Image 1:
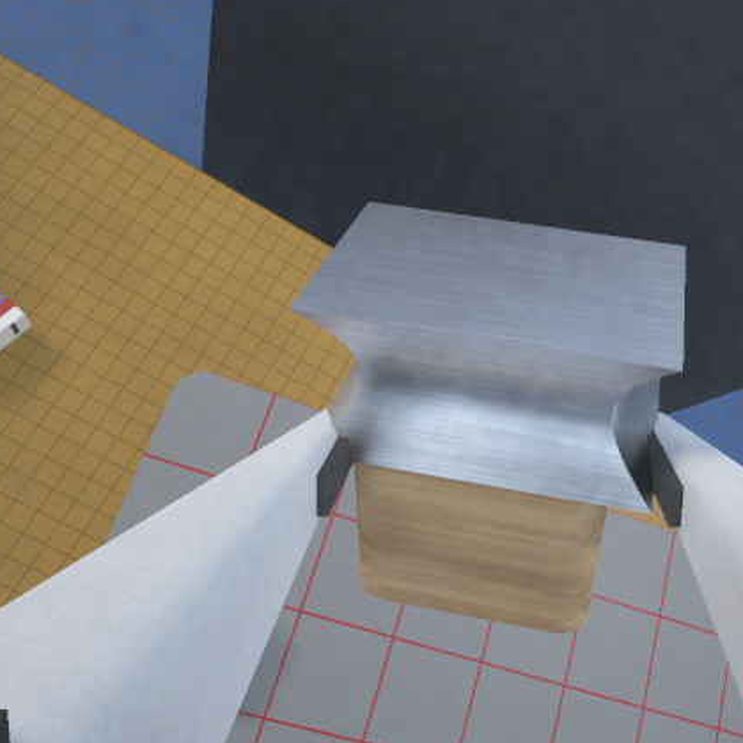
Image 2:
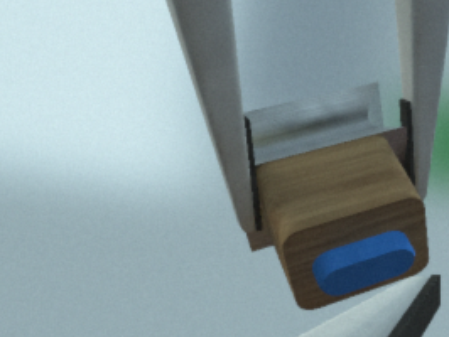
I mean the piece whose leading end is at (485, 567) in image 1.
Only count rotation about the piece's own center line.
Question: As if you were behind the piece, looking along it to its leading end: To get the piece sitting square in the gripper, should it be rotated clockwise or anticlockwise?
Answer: anticlockwise
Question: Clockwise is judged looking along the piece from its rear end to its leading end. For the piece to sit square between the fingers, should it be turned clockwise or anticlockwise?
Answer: anticlockwise
